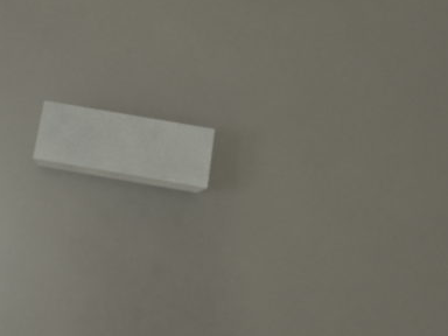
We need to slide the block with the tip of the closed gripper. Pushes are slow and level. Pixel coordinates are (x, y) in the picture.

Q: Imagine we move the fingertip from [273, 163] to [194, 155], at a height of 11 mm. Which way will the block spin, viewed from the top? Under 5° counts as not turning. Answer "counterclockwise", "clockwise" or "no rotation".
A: no rotation
